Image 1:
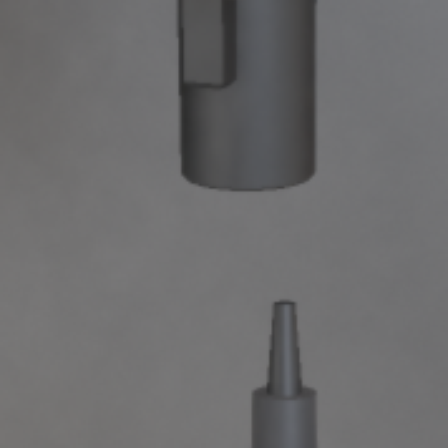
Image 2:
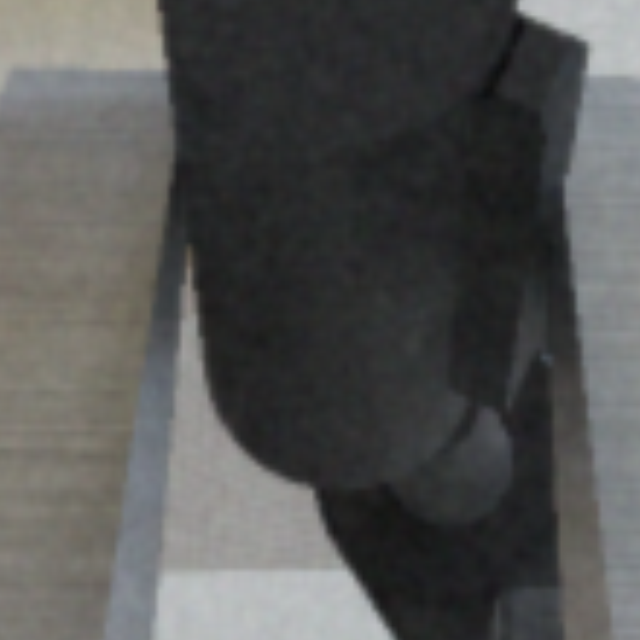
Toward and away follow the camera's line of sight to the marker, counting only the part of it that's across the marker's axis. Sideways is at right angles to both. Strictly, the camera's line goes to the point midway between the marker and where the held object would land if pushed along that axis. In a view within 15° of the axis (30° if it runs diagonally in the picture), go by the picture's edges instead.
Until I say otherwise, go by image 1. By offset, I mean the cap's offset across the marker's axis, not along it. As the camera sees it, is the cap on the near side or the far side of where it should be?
the far side

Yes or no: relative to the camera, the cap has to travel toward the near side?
Yes

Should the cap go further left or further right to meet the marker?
right

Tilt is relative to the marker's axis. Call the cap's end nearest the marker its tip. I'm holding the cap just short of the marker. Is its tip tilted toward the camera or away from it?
Away from the camera.

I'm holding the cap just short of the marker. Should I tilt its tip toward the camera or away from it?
Toward the camera.
